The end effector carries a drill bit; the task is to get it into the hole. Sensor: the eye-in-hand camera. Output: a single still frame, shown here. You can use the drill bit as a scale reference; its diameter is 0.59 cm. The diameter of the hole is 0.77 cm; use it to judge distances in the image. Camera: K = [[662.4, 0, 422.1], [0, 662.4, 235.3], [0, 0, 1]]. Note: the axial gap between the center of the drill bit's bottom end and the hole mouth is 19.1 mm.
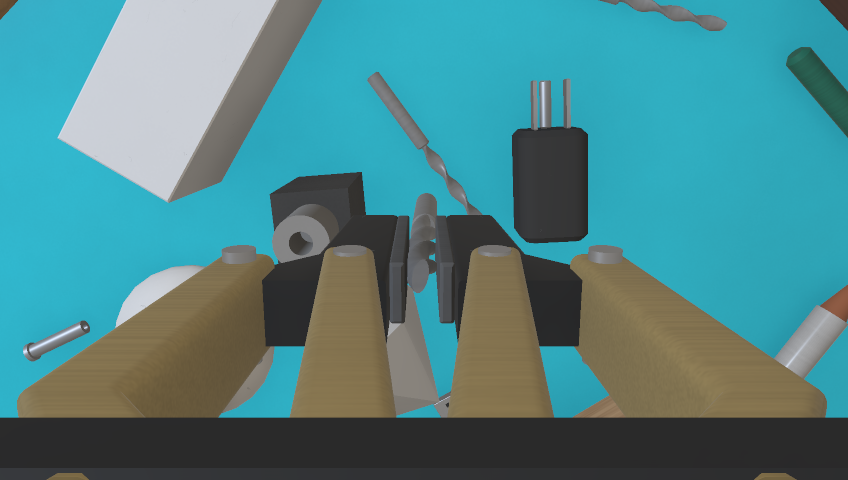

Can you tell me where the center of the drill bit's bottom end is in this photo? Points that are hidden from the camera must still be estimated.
[426, 203]
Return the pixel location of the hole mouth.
[300, 243]
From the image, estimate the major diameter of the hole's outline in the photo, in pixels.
25 px
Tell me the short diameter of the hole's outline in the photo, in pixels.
23 px
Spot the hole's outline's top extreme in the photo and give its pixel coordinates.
[300, 231]
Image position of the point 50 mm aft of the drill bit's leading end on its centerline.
[423, 239]
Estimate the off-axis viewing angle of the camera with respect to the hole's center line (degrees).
16.0°
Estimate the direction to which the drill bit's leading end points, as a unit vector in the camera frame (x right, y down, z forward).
[0.02, -0.20, 0.98]
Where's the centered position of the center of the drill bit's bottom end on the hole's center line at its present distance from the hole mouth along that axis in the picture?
[288, 257]
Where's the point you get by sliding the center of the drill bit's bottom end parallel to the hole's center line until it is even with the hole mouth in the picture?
[426, 193]
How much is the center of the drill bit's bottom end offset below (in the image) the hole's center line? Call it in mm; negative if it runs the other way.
-15.8
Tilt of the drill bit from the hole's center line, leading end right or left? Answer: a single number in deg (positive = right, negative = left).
1.0
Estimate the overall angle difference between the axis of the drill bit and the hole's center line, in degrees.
1.0°
